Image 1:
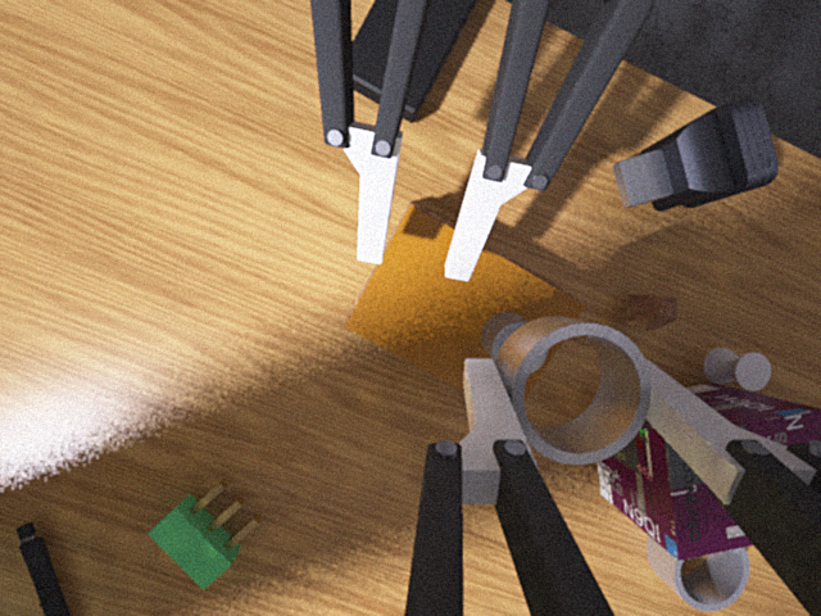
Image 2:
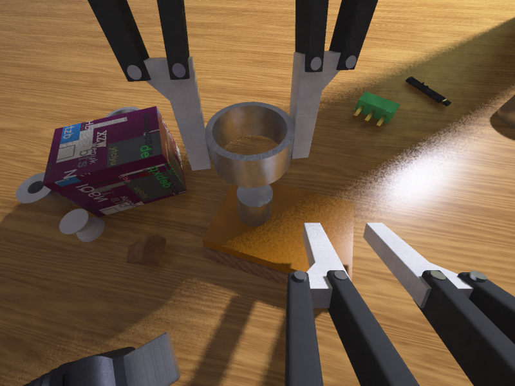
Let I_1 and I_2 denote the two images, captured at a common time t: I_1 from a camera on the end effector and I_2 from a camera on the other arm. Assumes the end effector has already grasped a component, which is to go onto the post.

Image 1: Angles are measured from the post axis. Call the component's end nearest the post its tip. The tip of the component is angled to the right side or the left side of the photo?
It is angled to the left side.
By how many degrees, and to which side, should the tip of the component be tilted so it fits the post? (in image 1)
4° to the right
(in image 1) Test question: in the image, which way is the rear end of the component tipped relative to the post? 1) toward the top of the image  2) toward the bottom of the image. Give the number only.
1
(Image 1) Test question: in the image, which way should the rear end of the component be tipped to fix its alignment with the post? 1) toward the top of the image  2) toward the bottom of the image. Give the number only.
2
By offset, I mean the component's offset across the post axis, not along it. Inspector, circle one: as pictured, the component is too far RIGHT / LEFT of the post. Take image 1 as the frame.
Right
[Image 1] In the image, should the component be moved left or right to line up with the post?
Left
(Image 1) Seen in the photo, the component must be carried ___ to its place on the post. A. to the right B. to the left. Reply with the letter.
B
